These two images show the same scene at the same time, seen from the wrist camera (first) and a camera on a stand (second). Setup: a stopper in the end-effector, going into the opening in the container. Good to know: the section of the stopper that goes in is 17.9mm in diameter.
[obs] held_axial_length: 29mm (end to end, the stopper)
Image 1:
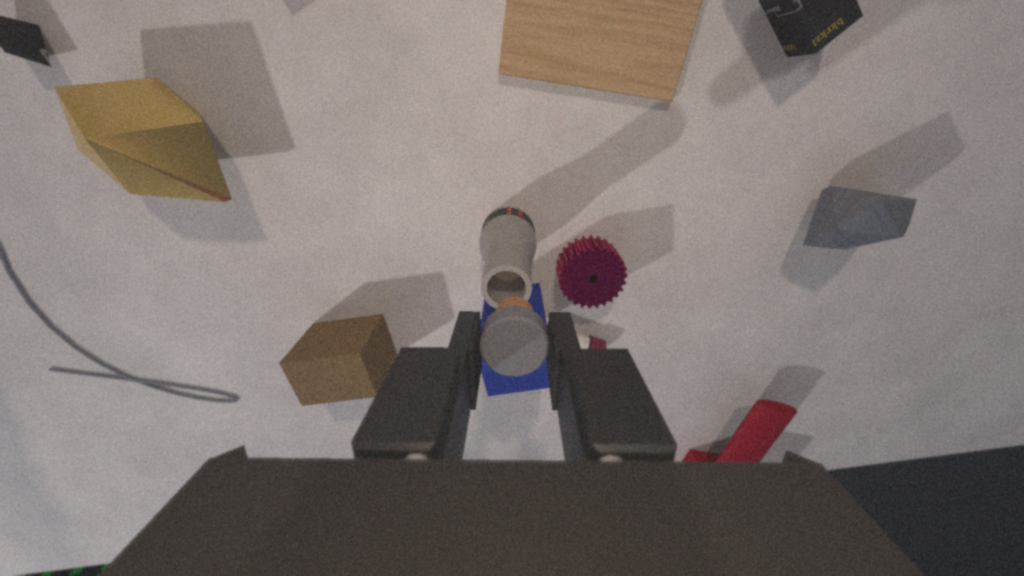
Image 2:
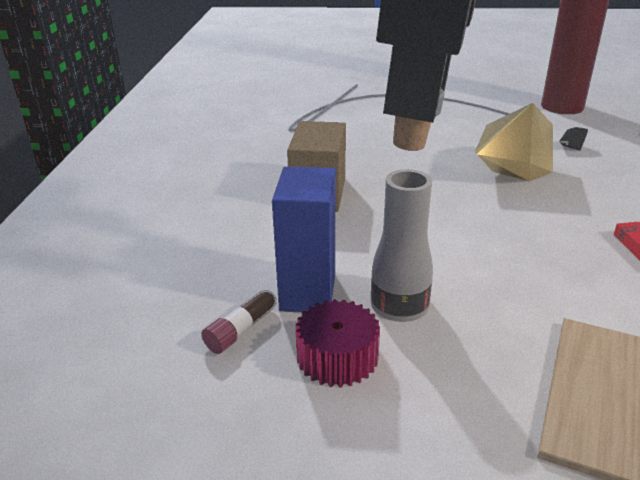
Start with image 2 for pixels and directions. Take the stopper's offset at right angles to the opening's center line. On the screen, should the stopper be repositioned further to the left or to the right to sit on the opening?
It should be repositioned further to the right.
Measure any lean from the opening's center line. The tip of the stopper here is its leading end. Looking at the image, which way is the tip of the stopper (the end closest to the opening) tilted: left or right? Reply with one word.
left
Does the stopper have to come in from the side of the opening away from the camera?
No
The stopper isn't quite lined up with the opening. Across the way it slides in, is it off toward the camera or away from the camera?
toward
